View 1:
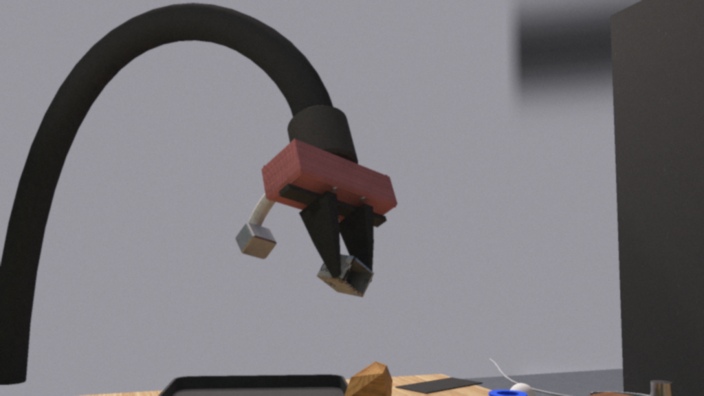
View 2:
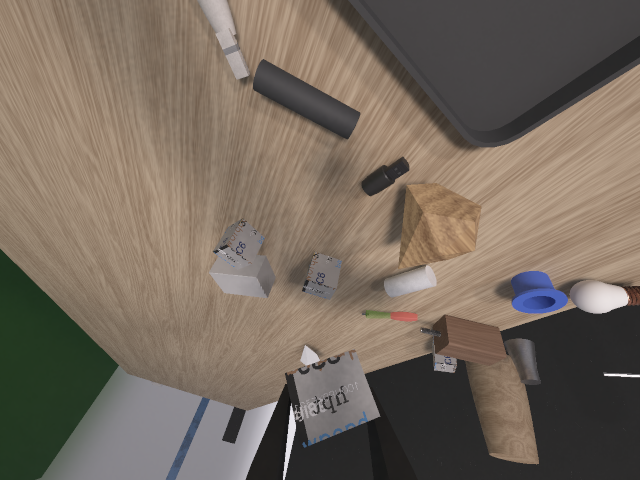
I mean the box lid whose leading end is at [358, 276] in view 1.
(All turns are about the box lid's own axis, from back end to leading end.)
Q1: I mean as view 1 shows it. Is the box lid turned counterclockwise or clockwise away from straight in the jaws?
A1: Clockwise
